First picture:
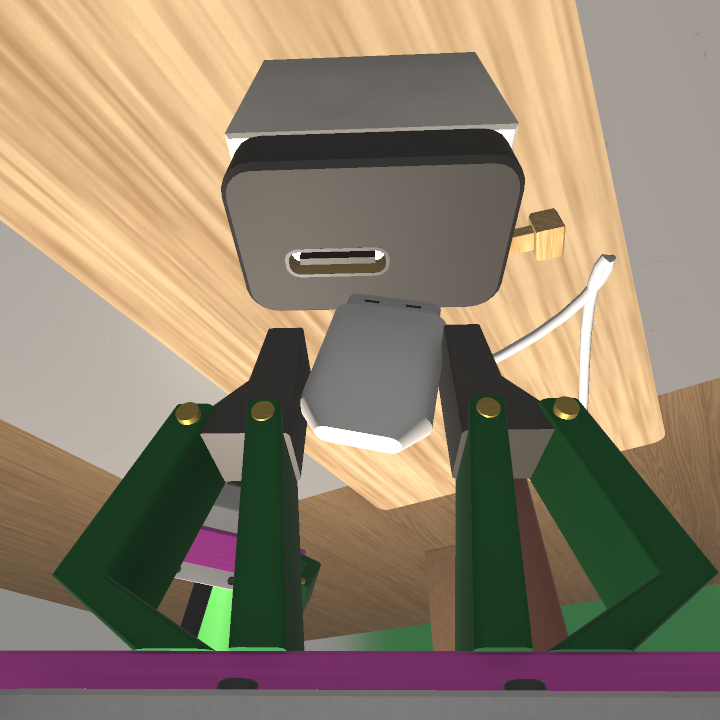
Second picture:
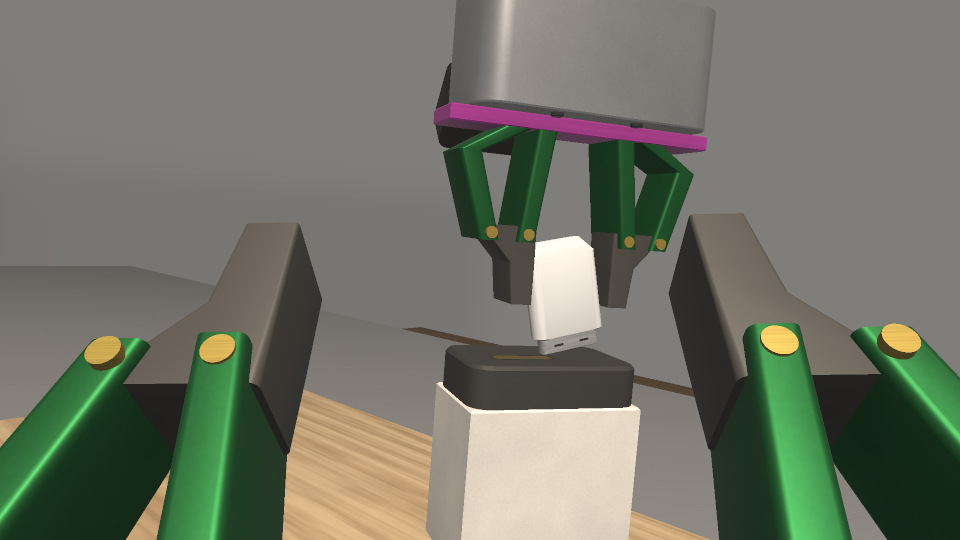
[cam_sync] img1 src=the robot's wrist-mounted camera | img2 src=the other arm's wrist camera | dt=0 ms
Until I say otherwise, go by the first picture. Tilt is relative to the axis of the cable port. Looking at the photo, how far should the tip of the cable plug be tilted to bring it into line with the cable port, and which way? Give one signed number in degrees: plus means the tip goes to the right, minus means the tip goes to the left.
-13°
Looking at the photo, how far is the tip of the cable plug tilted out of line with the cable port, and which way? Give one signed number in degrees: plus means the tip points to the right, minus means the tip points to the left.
13°
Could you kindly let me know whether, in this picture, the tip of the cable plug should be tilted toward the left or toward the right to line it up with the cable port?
The tip should be tilted toward the left.
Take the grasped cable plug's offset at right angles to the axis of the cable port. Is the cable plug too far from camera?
Yes
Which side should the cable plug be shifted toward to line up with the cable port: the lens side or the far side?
the lens side
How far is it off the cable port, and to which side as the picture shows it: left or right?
15.9 mm to the right
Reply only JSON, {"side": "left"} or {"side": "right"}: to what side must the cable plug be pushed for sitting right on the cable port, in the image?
{"side": "left"}
